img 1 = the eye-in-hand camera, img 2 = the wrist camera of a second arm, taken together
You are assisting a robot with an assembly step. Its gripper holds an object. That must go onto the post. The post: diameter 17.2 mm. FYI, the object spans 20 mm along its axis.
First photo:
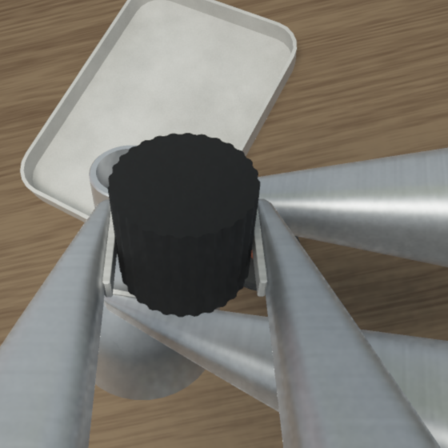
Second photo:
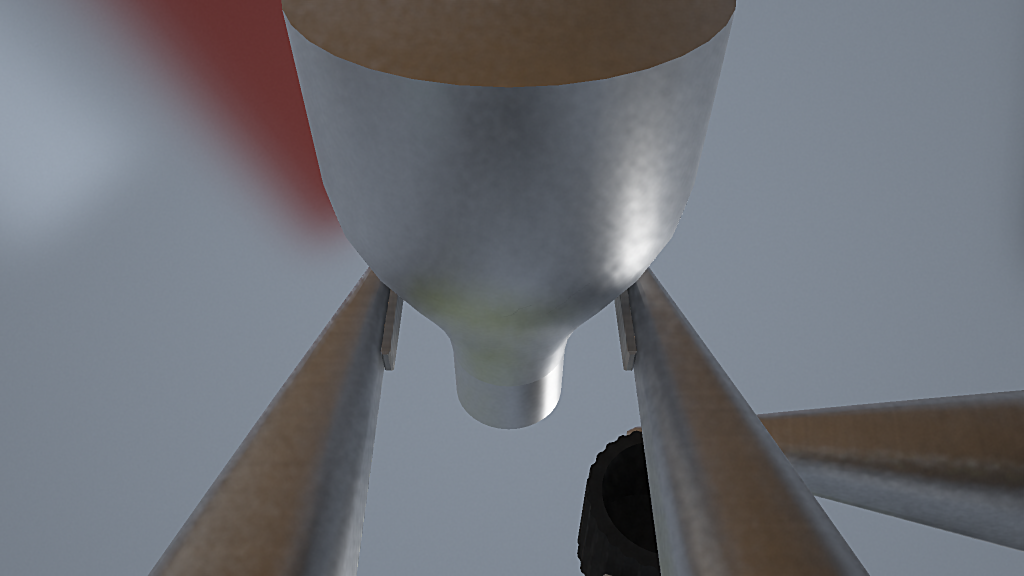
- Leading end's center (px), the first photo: (184, 261)
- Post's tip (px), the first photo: (129, 169)
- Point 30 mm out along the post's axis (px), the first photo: (115, 41)
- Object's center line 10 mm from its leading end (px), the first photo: (184, 223)
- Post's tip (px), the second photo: (508, 386)
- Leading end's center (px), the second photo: (663, 494)
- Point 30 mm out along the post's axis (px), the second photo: (508, 479)
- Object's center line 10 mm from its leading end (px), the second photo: (653, 526)
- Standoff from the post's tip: 2 mm
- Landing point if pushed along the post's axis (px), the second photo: (666, 487)
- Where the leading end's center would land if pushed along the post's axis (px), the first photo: (184, 269)
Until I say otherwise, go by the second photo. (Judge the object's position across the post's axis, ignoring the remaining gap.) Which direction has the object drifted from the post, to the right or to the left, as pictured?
It has drifted to the right.
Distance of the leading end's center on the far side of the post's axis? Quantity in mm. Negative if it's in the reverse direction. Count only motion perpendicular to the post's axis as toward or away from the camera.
-14
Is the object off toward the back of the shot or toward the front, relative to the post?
Toward the front
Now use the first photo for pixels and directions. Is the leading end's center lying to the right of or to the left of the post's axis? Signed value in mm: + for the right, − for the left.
10
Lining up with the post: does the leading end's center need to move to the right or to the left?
Left
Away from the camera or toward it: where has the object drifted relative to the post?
Toward it
